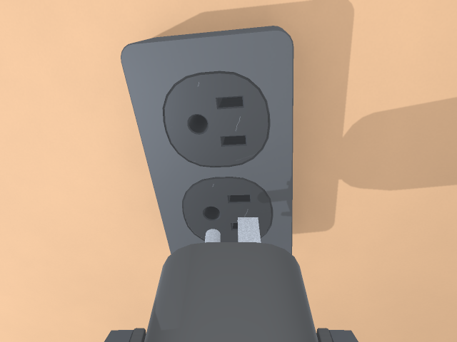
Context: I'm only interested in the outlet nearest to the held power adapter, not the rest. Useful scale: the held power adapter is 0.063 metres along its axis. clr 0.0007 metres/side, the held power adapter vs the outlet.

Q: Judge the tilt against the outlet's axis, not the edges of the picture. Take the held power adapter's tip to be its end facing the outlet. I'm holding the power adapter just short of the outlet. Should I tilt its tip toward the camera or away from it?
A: Away from the camera.
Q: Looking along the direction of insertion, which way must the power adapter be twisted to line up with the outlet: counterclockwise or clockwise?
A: counterclockwise
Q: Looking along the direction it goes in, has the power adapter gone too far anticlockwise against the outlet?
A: No
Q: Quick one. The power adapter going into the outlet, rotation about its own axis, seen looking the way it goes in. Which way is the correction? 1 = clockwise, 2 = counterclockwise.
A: 2
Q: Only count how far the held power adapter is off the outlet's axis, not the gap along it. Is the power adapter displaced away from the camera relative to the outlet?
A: No
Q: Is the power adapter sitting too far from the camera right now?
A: No
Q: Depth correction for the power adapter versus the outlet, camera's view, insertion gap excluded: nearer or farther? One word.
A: farther
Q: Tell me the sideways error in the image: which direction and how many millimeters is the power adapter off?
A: Right, 2.5 mm
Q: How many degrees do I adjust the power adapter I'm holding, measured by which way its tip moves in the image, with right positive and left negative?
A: 6°
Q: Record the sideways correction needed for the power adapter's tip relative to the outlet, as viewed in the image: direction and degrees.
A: Right, 6°
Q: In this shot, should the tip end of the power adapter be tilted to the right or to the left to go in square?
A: It should be tilted to the right.
